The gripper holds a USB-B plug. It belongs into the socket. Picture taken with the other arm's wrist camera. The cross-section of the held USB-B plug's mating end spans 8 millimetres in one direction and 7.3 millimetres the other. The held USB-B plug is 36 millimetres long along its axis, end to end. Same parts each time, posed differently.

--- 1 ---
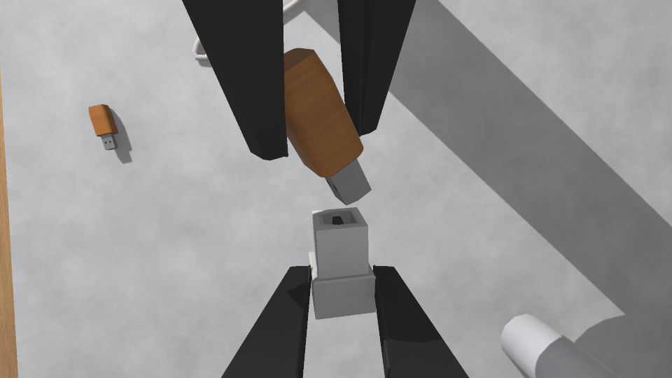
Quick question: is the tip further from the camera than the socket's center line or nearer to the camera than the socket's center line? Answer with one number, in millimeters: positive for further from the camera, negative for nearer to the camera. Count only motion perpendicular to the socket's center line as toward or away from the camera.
1.0
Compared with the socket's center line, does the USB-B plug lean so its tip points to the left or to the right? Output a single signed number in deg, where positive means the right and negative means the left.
21.4
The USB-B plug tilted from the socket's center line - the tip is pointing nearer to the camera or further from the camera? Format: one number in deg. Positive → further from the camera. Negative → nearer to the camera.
21.8
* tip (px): [352, 192]
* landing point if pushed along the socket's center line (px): [352, 216]

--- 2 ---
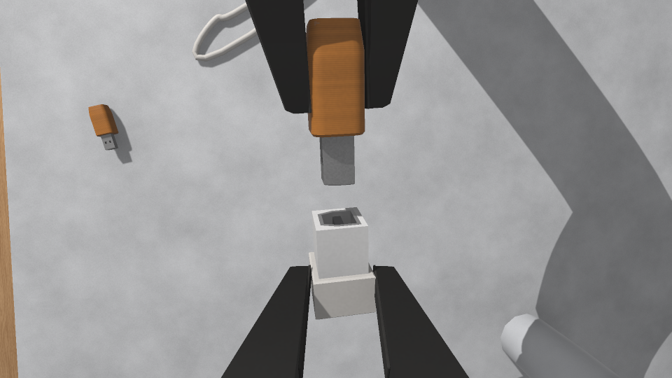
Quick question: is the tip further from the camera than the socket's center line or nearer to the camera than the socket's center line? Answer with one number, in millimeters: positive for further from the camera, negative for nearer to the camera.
0.0
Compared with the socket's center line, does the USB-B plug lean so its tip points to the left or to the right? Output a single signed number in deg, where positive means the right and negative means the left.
0.0
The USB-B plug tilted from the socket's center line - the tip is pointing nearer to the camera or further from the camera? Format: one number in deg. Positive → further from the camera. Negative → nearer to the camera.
0.0
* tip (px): [337, 181]
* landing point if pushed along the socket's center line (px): [338, 217]

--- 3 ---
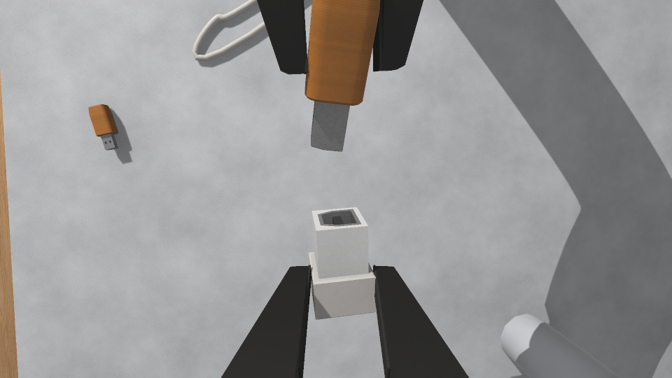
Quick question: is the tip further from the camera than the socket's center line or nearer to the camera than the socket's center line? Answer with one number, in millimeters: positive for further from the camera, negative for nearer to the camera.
-0.4
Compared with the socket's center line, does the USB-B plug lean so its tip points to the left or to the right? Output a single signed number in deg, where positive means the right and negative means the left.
-9.4
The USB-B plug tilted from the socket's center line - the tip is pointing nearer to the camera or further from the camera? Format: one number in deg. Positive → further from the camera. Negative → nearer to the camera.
16.2
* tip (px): [326, 143]
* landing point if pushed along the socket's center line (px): [329, 218]

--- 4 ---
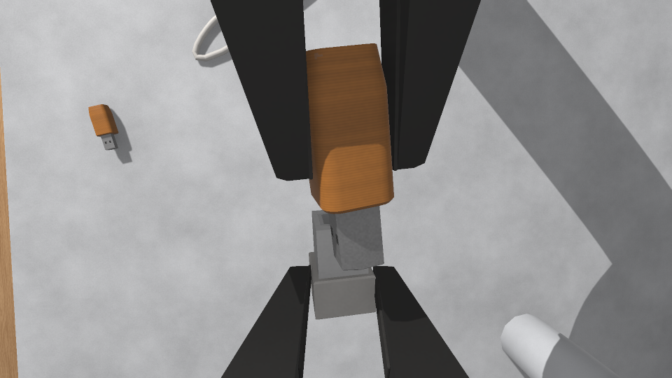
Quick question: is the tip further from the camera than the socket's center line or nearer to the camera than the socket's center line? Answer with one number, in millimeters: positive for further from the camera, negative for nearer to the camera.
-25.2
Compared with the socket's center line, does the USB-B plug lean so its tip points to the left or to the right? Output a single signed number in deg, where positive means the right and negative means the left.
4.7
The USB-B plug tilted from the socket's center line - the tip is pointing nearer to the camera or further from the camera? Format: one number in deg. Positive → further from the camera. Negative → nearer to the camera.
0.0
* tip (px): [357, 259]
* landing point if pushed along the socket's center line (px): [357, 269]

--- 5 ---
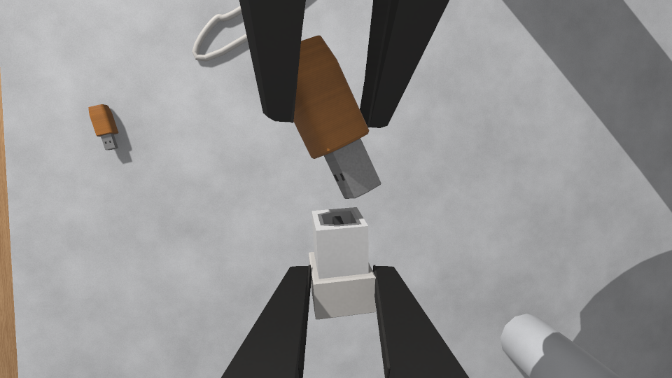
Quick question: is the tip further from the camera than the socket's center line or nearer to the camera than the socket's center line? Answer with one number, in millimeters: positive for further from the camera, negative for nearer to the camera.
-2.8
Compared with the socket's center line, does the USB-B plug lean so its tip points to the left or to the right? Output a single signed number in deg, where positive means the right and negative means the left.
23.8
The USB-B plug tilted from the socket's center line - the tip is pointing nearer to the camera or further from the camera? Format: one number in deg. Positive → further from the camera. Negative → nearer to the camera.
-7.3
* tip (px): [361, 192]
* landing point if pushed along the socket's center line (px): [362, 221]

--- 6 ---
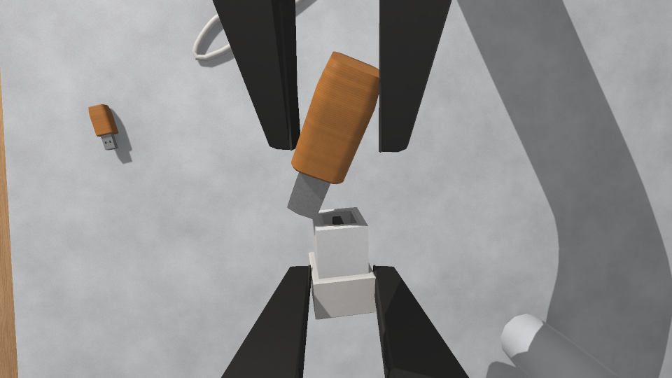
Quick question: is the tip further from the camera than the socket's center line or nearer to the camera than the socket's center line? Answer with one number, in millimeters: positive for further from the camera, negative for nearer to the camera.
-2.0
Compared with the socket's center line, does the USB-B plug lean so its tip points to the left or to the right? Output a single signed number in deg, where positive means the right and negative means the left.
-21.4
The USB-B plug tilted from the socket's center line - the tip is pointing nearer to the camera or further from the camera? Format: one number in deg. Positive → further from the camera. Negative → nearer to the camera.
14.2
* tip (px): [302, 206]
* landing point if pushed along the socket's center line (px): [303, 222]

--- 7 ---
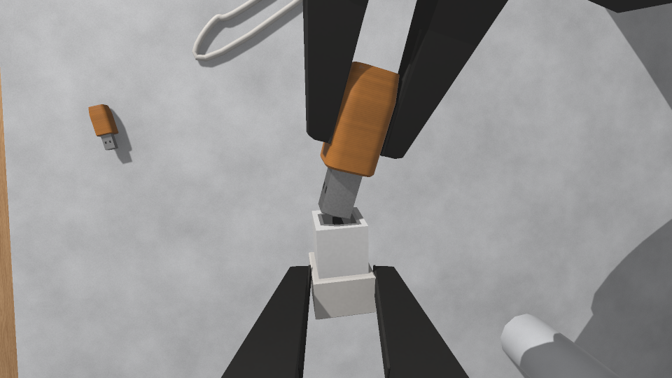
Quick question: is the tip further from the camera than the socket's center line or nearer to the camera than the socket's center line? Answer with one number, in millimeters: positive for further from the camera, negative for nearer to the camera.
0.3
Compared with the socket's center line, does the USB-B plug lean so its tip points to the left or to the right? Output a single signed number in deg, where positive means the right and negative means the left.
-16.9
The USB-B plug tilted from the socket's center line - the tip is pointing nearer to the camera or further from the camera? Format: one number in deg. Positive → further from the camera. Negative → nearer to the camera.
-1.5
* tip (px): [333, 211]
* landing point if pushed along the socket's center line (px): [333, 217]
